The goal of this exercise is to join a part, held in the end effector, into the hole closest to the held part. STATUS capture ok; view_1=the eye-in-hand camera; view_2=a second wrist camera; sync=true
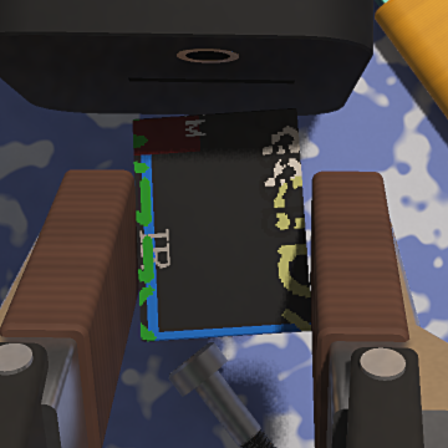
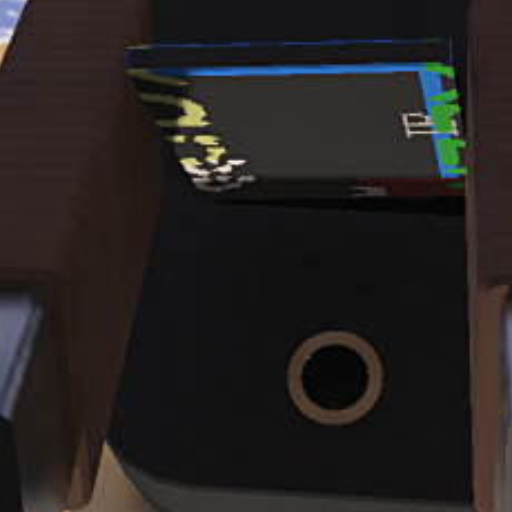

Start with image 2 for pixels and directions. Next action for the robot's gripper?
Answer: Tilt the part's back end 4.9 degrees right and 3.8 degrees away from the camera, pivoting on its leading end. Turn it 2.6 degrees clockwise, as seen from its back end. Shift the part 1 mm right and 1 mm away from the camera. Then push it straight in.
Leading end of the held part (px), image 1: [214, 115]
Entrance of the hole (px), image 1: [211, 80]
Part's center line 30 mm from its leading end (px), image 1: [226, 322]
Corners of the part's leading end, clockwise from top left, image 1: [132, 118], [296, 107], [296, 111], [134, 122]
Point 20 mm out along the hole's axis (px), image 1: [209, 215]
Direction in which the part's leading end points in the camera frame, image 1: [-0.06, -0.98, 0.20]
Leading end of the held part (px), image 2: [339, 187]
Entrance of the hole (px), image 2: [348, 197]
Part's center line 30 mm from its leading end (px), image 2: [291, 64]
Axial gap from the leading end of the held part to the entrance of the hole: 5 mm
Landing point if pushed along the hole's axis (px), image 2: [341, 208]
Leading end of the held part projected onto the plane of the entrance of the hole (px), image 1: [215, 79]

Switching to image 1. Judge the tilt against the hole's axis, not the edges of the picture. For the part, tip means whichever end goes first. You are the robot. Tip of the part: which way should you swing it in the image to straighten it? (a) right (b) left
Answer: a

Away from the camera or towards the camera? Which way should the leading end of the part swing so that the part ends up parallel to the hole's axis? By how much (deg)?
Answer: Towards, 4.6 degrees

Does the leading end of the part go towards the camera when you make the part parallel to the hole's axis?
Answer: Yes
